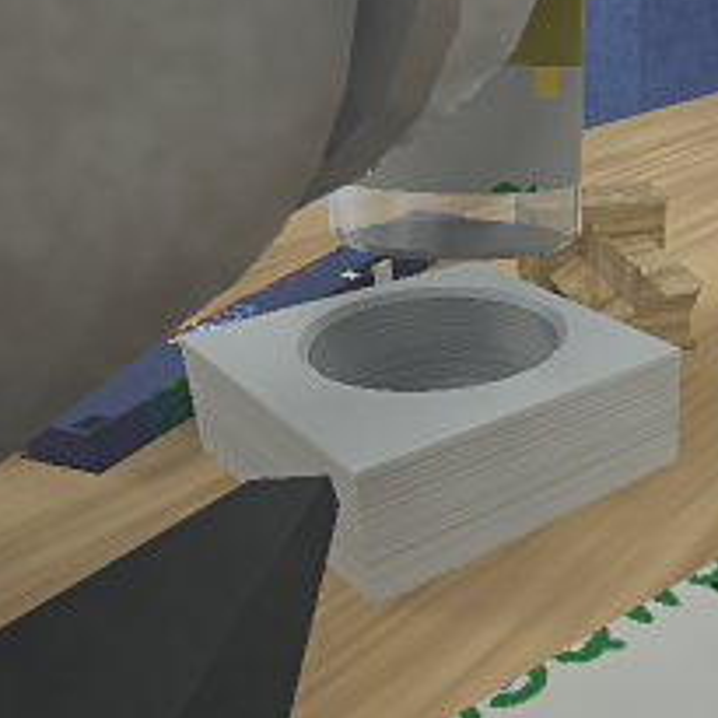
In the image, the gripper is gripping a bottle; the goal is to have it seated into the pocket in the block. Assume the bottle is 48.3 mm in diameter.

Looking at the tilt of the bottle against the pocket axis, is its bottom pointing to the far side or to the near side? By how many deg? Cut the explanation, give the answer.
7° to the near side
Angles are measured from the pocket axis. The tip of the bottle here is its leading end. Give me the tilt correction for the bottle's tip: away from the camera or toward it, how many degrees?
Away from the camera, 7°
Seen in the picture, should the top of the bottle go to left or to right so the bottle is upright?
left
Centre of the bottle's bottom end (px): [458, 237]
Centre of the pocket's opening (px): [435, 332]
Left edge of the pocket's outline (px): [307, 341]
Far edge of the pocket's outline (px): [433, 289]
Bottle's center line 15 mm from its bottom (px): [456, 160]
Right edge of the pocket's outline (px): [557, 324]
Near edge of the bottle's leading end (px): [463, 260]
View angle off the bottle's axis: 79°
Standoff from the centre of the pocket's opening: 19.7 mm
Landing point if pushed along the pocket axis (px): [465, 328]
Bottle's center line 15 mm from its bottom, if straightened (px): [453, 162]
